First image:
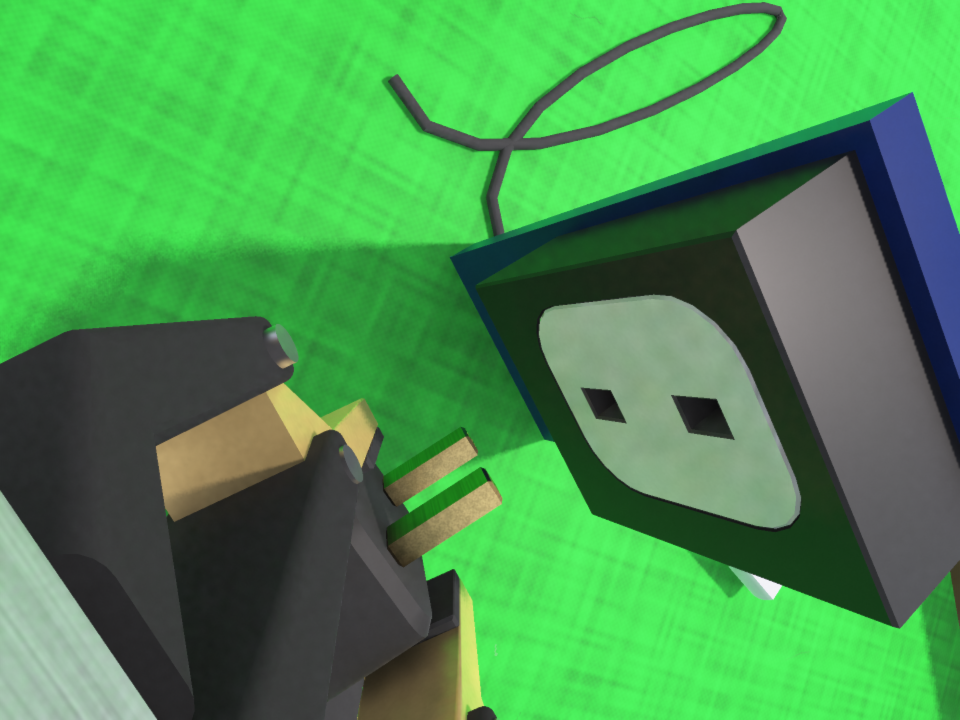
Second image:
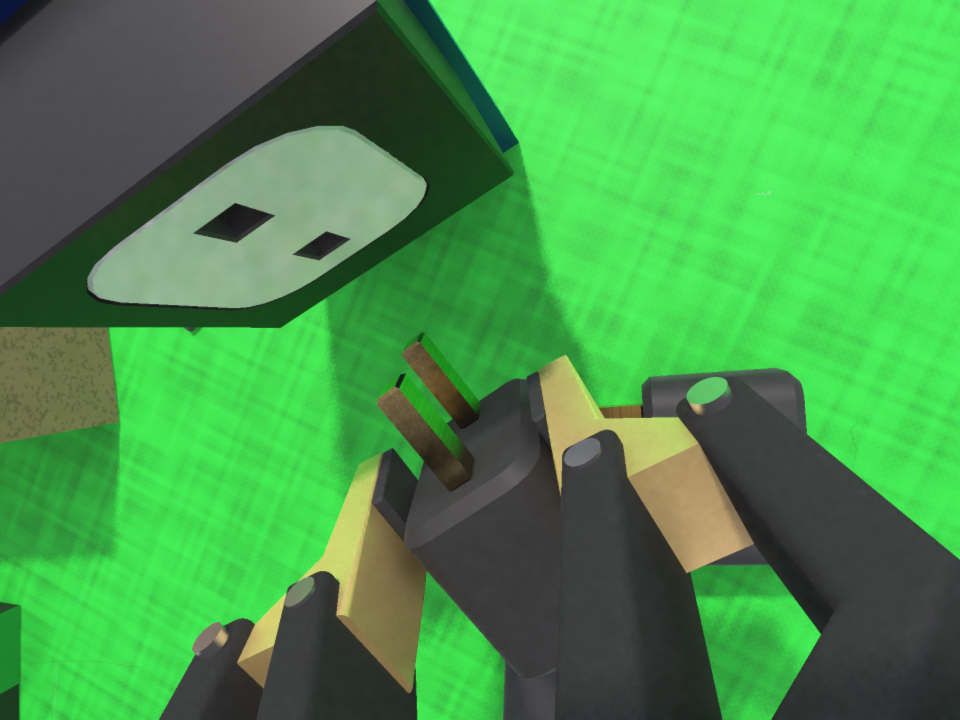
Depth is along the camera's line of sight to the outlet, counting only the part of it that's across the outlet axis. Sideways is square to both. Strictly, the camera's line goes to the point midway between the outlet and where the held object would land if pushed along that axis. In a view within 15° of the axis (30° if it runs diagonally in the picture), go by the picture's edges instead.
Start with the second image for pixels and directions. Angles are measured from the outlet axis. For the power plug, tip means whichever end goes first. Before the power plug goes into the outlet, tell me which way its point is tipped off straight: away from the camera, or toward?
Toward
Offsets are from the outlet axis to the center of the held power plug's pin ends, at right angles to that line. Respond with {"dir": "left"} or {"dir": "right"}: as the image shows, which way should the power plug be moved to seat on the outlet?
{"dir": "left"}
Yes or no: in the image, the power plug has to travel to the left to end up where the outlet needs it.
Yes
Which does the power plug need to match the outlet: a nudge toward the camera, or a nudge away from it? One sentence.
It needs a nudge toward the camera.
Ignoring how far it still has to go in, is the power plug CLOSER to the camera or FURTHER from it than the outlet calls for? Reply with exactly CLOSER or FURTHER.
FURTHER
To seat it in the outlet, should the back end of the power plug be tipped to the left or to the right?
left
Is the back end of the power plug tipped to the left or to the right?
right
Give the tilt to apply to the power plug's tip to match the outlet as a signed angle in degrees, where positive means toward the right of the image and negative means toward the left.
+10°
